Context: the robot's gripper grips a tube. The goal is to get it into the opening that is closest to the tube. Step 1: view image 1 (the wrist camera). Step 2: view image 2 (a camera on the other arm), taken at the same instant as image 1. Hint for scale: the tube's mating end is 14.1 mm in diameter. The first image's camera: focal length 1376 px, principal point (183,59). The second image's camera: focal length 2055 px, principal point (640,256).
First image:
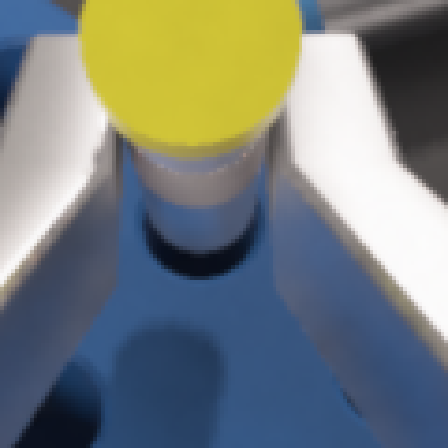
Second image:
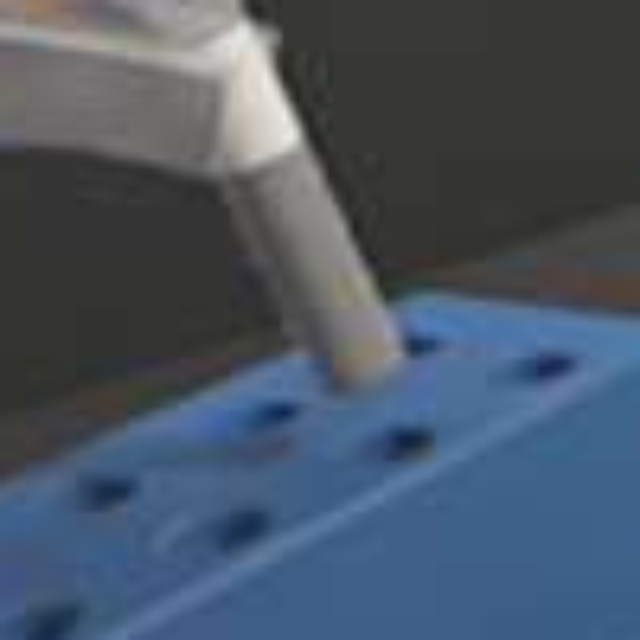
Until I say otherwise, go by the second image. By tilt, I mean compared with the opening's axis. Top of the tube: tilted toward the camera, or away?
Away
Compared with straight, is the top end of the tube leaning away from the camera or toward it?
Away
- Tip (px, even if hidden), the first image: (200,198)
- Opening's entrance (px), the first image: (199,222)
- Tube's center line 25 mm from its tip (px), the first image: (198,162)
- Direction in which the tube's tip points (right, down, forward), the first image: [0.02, 0.26, 0.97]
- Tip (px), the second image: (363,379)
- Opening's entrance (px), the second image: (383,442)
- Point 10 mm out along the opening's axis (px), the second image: (370,382)
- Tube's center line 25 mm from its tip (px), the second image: (294,233)
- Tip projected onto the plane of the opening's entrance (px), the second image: (377,443)
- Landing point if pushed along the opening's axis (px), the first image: (199,228)
